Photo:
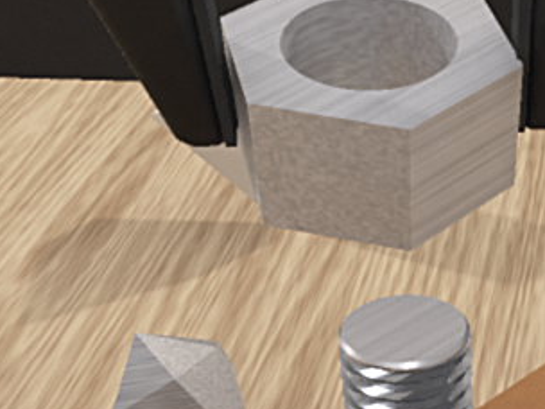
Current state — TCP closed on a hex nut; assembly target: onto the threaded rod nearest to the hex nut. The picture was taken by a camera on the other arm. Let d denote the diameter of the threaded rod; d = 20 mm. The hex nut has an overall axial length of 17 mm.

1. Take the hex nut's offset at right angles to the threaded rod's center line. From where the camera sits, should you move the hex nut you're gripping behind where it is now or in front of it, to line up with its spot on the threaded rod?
Behind

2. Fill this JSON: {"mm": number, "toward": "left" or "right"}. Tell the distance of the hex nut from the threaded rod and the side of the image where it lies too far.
{"mm": 2.4, "toward": "left"}

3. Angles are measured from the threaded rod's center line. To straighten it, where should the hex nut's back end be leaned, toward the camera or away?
It should be leaned away from the camera.

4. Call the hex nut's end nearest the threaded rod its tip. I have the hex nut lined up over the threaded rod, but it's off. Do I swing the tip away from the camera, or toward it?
Toward the camera.

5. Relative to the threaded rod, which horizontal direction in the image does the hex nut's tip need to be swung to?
Right
